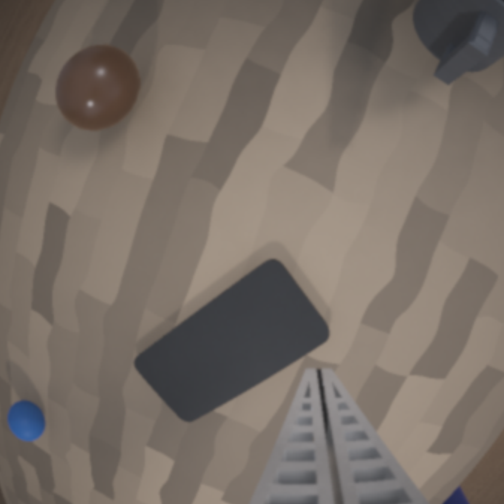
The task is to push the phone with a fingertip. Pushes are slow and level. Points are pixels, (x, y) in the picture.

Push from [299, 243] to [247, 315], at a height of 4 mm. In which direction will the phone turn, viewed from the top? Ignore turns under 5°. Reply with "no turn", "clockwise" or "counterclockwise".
no turn
